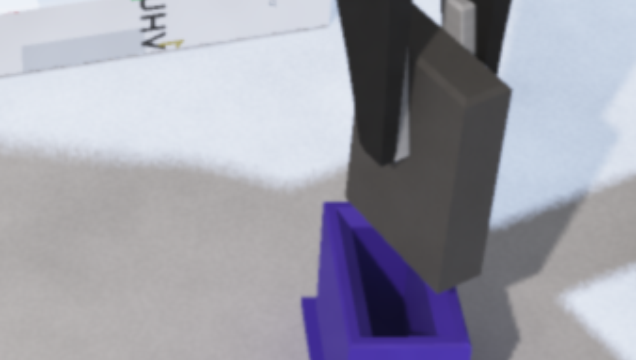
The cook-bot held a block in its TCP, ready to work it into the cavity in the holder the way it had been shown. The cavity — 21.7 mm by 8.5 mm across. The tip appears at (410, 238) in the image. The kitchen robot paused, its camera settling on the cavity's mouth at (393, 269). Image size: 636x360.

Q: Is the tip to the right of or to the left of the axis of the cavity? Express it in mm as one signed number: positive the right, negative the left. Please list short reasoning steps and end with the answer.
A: Tip at (410, 238), cavity at (393, 269)
Gap along the axis ≈ 5.3 mm
Pushed straight in, it lands at (407, 268)
Its miss has a component of 13.7 px to the right
Scale that way ≈ 7.53 px/mm
Offset = 13.7 / 7.53 = 1.8 mm
Answer: 1.8
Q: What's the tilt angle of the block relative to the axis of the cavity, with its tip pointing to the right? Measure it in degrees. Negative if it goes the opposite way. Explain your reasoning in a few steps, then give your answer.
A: Tip at (410, 238)
30 mm back along its center line: (433, 68)
If it were straight, that would be at (429, 56)
The difference has a component of 5.2 px to the right
At about 8.2 px/mm, that's 5.2 / 8.2 = 0.6 mm
Its tail end leans asin(0.6 / 30) = 1° that way, so its tip points to the left
Answer: -1
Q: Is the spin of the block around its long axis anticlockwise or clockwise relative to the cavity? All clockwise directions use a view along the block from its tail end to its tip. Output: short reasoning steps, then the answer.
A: Across its tip, its midline runs from (393, 246) to (427, 231)
Matched to the cavity, that would run from (389, 238) to (431, 238)
So it's rolled about 29° anticlockwise
Answer: Anticlockwise
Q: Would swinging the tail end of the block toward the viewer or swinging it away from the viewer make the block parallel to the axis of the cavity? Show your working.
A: If it were straight, the block would be seen about 49° from end-on
It's seen about 45° from end-on
Its tail end leans 49 - 45 = 4° toward the viewer, so its tip points away from the viewer
Answer: Away
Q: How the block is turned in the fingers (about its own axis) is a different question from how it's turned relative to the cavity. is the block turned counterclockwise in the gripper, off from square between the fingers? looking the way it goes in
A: yes
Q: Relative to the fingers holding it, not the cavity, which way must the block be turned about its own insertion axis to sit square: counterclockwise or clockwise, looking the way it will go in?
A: Clockwise
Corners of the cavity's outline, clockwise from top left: (351, 216), (412, 215), (439, 325), (373, 326)
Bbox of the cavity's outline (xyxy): [351, 215, 439, 326]
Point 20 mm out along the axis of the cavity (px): (405, 153)
